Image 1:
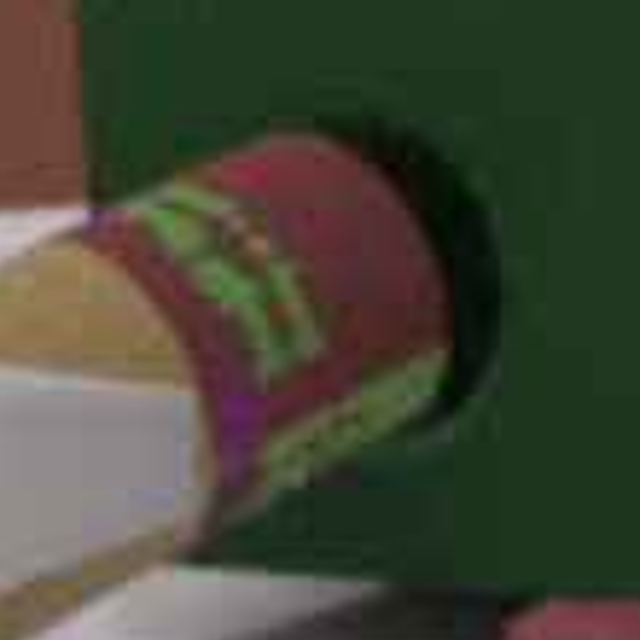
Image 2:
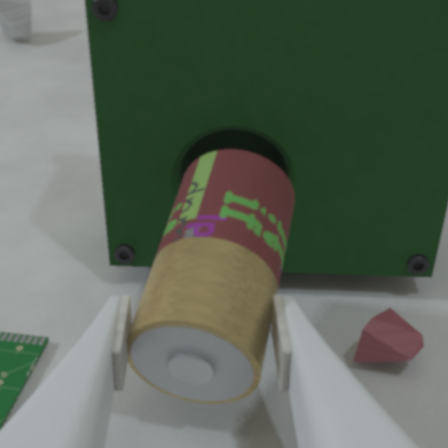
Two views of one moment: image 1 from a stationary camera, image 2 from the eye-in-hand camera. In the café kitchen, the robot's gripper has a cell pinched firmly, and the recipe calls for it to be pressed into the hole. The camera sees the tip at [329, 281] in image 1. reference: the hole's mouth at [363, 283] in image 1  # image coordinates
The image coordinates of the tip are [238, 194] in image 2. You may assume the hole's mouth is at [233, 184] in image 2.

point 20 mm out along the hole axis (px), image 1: [249, 305]
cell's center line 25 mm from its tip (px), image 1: [161, 367]
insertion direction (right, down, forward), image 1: [0.64, 0.08, 0.76]
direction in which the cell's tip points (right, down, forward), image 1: [0.71, -0.18, 0.68]
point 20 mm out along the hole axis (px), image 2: [230, 218]
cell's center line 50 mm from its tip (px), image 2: [201, 329]
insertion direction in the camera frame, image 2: [0.07, -0.58, 0.81]
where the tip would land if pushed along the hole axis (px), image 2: [238, 180]
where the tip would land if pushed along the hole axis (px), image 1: [374, 272]
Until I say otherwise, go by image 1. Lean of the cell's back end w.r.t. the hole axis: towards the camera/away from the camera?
away
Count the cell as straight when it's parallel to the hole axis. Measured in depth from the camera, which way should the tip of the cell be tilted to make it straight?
Away from the camera
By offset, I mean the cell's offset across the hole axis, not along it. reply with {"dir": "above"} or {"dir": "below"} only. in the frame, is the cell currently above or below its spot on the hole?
{"dir": "above"}
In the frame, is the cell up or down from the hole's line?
It's up from the line in the frame.
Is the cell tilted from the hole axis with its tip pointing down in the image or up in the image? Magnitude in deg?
up, 12°
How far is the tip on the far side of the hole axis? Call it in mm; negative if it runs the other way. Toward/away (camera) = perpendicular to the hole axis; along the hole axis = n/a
-2
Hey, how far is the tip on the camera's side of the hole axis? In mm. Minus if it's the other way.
2
